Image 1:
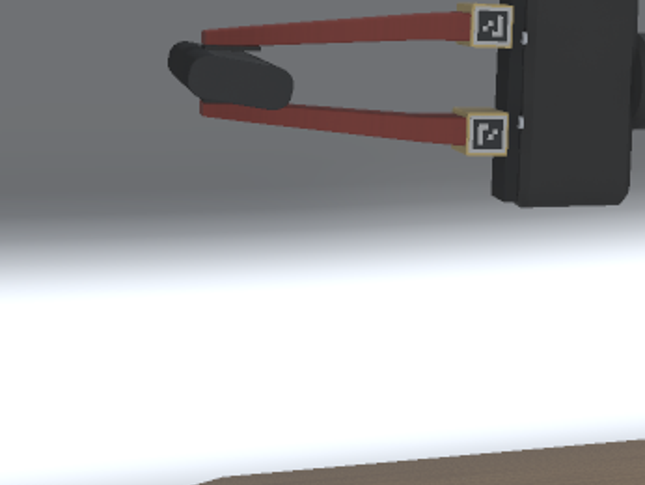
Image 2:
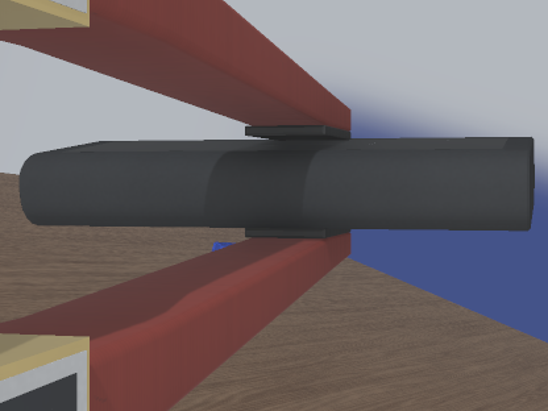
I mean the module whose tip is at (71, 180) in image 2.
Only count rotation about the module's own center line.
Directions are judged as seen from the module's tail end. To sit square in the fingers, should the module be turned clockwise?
yes

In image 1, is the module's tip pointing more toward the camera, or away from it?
toward
